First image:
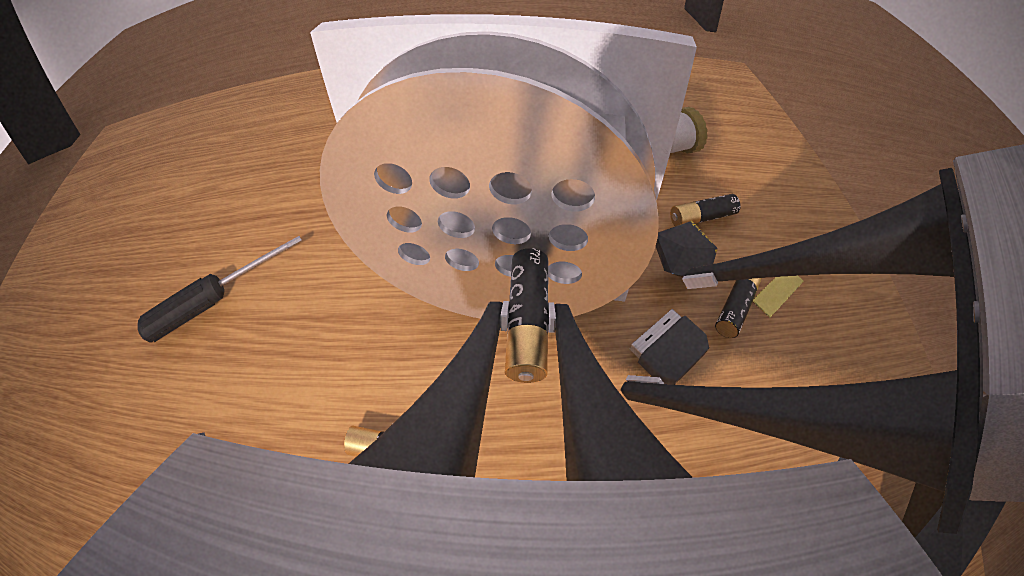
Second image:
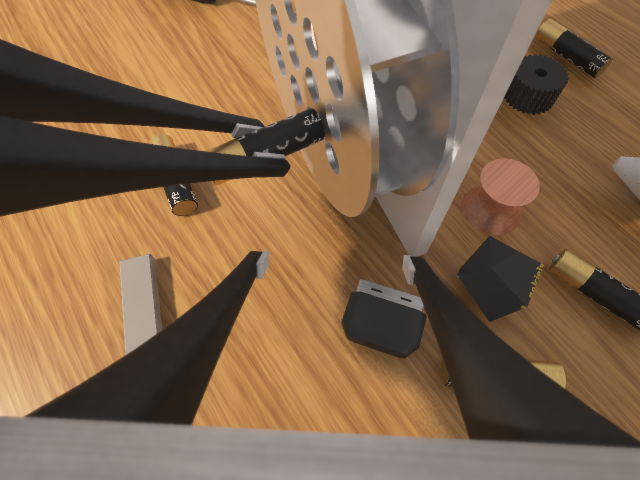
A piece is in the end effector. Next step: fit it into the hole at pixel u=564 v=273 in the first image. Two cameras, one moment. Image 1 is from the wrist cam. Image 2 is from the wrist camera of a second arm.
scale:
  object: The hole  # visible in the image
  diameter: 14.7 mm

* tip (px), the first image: (530, 259)
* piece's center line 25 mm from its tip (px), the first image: (528, 312)
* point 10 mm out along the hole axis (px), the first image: (561, 293)
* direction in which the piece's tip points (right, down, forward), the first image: [0.05, -0.80, 0.60]
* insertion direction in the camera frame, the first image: [0.17, -0.81, 0.57]
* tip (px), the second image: (317, 124)
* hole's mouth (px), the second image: (332, 157)
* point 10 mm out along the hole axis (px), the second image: (310, 165)
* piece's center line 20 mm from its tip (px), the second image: (275, 141)
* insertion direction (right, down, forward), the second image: [0.92, -0.34, 0.17]
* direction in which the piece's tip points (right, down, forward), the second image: [0.87, -0.43, 0.24]
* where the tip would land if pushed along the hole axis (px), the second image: (319, 123)
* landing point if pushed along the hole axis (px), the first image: (530, 257)
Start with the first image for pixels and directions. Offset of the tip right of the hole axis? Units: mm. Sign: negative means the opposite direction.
-14.3
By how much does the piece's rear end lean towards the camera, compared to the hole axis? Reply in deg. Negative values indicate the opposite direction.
2
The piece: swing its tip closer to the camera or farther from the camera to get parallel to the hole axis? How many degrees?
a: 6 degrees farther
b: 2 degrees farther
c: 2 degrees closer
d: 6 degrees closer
c
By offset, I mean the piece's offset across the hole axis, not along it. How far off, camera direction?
6.3 mm too close to the camera.
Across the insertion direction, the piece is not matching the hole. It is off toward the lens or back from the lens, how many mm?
Toward the lens, 6.3 mm.
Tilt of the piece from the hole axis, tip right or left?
left
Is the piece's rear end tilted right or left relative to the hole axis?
right
